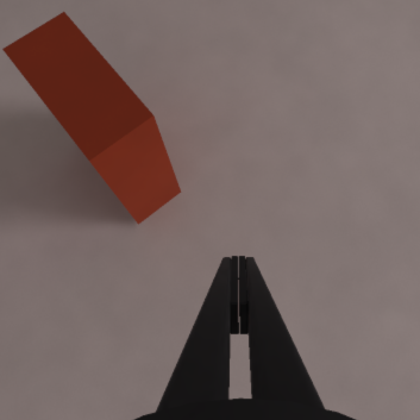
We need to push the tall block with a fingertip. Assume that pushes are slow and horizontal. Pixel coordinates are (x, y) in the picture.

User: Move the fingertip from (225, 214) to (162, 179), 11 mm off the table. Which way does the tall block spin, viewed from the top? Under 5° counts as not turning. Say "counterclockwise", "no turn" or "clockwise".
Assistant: no turn
